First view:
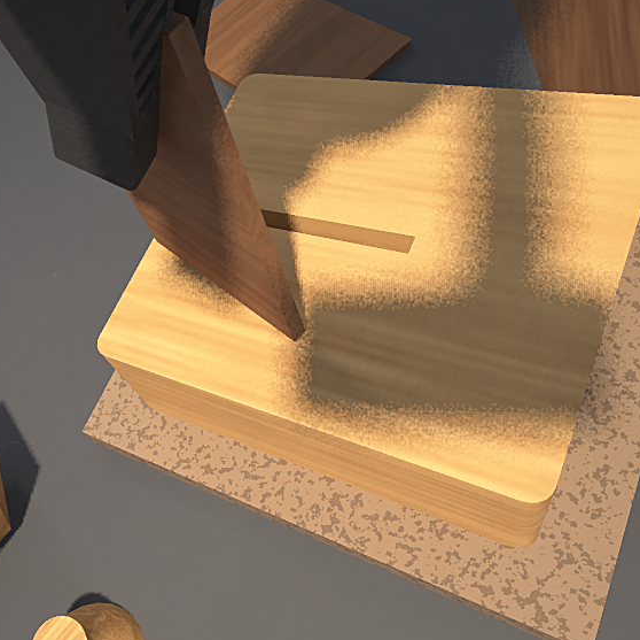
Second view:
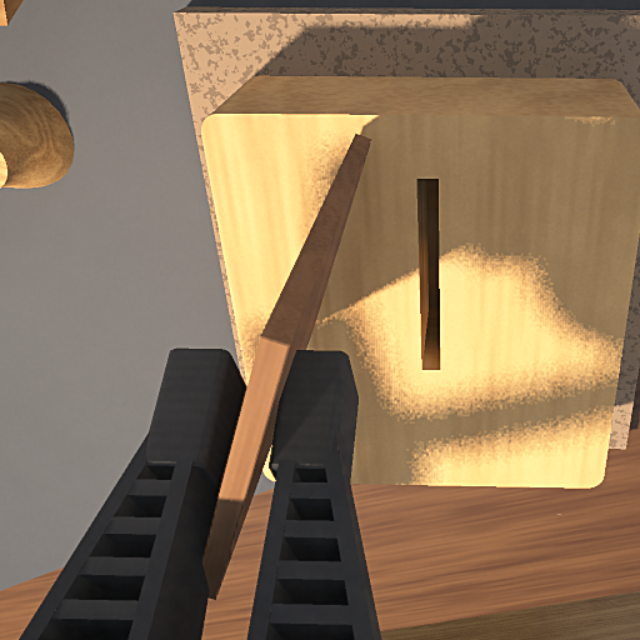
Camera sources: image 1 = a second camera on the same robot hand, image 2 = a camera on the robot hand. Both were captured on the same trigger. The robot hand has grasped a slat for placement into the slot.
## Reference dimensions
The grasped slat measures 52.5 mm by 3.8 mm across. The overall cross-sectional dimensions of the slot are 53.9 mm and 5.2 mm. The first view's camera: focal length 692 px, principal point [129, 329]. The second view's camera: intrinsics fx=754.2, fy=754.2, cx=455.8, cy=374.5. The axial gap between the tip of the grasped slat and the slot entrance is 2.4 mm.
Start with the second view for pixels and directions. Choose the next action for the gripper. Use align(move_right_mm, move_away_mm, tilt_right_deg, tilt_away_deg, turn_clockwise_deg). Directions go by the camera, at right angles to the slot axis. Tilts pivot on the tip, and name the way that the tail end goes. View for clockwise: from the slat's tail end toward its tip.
align(25.7, 6.2, 0, 0, -20)
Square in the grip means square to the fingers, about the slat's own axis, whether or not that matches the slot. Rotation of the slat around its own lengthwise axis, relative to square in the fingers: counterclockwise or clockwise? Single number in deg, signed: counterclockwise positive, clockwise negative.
-20
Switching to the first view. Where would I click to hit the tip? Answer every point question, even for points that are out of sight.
[224, 282]
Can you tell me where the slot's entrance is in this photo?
[306, 225]
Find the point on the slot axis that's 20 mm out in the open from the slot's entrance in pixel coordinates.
[292, 176]
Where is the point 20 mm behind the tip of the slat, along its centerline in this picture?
[202, 237]
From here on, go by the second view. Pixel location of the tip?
[333, 237]
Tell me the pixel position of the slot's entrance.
[429, 281]
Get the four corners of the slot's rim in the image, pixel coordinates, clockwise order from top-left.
[416, 178], [438, 178], [440, 370], [421, 369]
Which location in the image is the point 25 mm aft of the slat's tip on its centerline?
[315, 284]
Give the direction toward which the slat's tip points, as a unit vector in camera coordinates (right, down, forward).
[0.02, -0.55, 0.83]
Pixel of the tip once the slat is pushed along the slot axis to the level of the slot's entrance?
[335, 233]
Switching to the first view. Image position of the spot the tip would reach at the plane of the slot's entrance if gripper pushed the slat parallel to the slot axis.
[227, 287]
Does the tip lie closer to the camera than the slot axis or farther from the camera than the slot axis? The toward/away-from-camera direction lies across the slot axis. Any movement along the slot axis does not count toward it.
closer
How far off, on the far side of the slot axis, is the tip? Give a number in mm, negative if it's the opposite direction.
-9
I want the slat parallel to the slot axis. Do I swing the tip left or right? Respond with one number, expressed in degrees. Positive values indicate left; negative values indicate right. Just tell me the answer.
0
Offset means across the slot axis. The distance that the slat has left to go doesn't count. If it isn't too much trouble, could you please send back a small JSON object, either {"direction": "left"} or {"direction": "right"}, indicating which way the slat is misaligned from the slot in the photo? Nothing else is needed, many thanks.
{"direction": "left"}
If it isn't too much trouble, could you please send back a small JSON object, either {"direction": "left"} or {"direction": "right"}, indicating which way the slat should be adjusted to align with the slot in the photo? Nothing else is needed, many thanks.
{"direction": "right"}
